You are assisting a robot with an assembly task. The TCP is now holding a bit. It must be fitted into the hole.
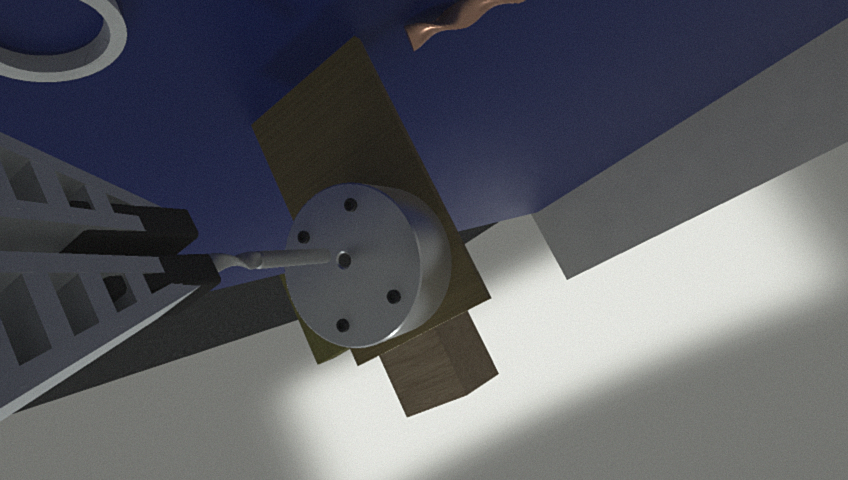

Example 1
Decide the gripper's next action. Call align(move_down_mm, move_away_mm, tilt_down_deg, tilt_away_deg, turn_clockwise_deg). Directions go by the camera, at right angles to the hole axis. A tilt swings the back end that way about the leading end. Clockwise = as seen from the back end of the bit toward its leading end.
align(2.2, -1.7, 0, 3, 0)
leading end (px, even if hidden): [325, 255]
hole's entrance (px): [343, 260]
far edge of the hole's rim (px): [337, 260]
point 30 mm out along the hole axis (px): [283, 266]
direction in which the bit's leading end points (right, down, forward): [0.38, -0.01, 0.92]
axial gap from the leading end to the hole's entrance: 7.4 mm
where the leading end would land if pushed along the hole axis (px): [339, 254]
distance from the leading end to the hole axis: 2.8 mm
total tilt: 3 degrees
